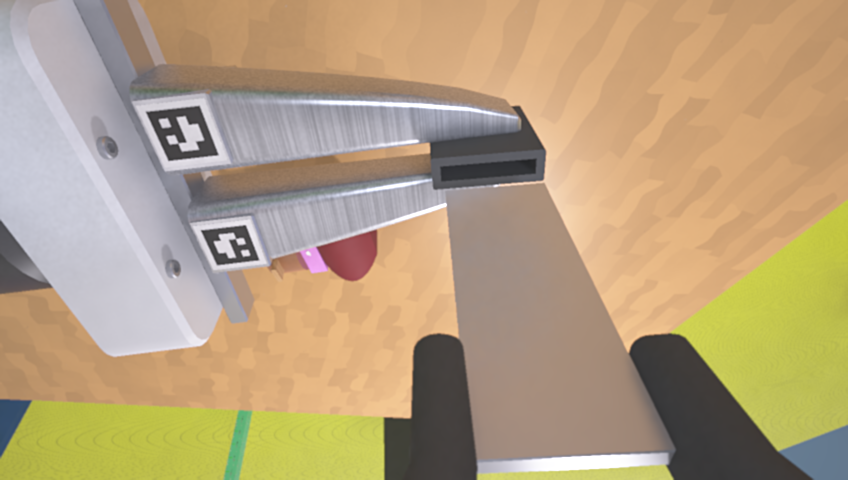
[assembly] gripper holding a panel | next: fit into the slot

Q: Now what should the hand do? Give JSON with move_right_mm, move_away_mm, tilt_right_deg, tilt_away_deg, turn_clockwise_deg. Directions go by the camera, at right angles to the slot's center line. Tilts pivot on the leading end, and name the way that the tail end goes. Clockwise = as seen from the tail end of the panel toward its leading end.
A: {"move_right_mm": 0.0, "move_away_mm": -0.1, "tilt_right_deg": 0, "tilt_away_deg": 0, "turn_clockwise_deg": 0}
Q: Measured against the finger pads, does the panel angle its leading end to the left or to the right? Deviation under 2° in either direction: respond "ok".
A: ok
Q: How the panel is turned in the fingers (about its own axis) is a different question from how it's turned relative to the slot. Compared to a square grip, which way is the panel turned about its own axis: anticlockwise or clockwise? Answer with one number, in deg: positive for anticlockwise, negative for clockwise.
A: 5
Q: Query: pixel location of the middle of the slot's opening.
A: (488,170)
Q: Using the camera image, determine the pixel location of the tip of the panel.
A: (494,191)
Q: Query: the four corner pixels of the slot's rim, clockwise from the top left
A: (440,166), (536,158), (535,173), (441,181)
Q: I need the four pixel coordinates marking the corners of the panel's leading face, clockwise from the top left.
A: (445,189), (544,182), (543,193), (445,200)
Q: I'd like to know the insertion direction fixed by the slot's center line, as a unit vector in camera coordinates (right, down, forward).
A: [-0.01, -0.58, 0.81]
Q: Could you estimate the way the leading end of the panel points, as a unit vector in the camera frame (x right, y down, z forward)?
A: [-0.01, -0.58, 0.81]
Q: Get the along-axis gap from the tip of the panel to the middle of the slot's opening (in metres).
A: 0.0106 m
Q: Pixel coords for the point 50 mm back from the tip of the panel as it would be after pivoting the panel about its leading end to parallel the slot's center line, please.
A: (548,374)
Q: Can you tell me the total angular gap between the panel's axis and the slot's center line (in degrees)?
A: 0°
